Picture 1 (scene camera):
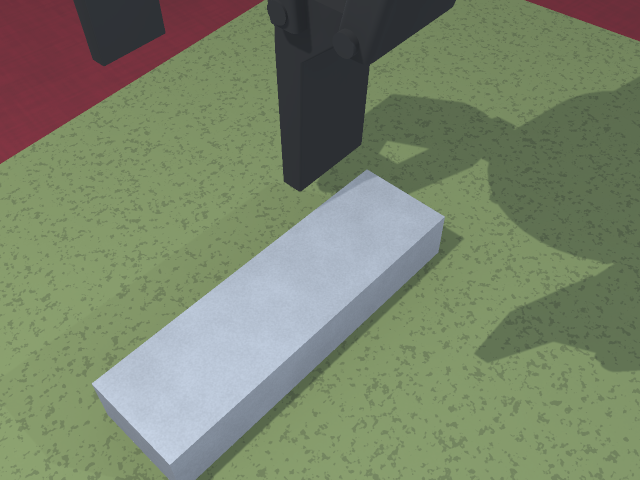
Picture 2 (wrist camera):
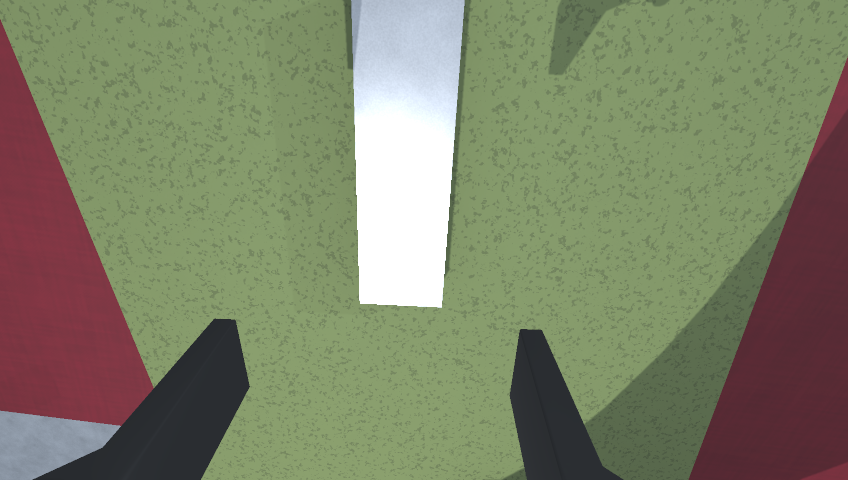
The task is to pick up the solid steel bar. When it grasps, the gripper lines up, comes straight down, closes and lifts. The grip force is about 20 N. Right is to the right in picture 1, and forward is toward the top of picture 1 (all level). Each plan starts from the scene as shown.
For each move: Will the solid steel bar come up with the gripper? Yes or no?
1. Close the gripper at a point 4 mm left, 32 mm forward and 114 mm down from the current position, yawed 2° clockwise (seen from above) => No
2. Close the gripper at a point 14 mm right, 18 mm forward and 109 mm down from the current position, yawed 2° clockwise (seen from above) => Yes
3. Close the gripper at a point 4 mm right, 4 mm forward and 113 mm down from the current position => Yes
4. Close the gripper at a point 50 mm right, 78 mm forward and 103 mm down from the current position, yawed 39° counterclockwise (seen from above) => No
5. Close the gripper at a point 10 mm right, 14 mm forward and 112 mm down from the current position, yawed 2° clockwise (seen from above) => Yes
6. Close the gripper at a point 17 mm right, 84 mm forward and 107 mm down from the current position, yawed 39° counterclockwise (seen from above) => No
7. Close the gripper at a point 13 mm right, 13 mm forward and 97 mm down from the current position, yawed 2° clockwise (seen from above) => No
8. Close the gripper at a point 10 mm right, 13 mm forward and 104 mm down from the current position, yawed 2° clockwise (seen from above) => Yes
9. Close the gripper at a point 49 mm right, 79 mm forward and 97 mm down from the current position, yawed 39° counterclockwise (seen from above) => No
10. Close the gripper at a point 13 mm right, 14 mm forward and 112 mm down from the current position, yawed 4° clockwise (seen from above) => Yes
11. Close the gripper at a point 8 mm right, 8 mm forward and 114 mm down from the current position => Yes
